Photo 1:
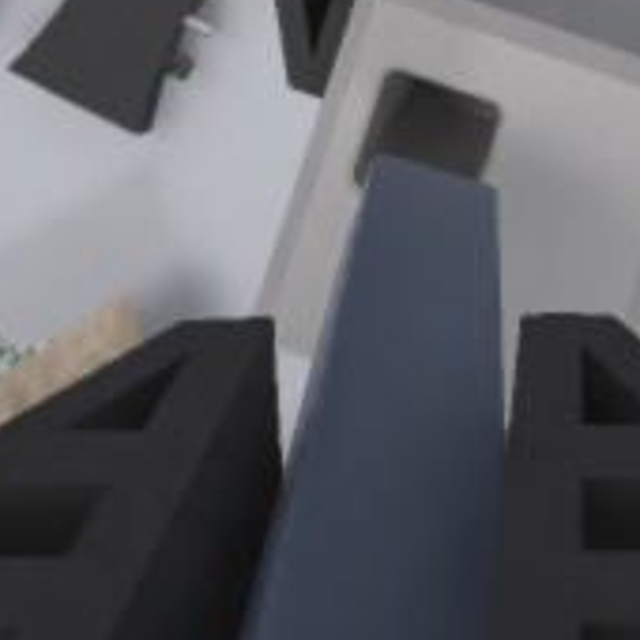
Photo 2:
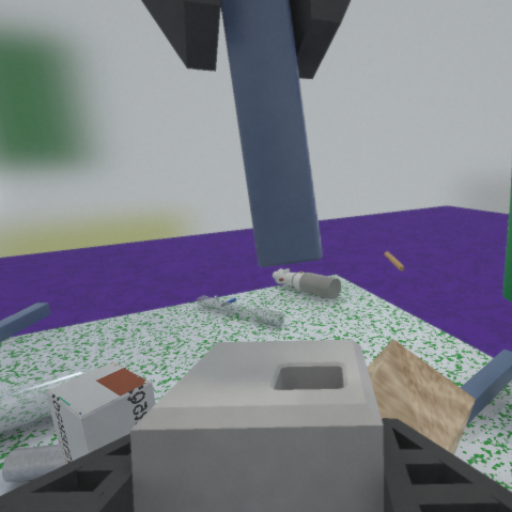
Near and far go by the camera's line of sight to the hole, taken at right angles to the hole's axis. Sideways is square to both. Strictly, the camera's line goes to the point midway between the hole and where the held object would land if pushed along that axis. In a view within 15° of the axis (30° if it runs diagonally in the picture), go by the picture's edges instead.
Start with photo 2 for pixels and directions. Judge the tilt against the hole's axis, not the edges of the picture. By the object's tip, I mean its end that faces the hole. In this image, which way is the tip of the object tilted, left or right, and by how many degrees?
Right, 7 degrees
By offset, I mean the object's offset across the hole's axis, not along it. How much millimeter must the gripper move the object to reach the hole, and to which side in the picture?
2.5 mm to the right
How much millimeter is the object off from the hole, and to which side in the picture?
2.5 mm to the left
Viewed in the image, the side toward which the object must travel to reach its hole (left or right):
Right
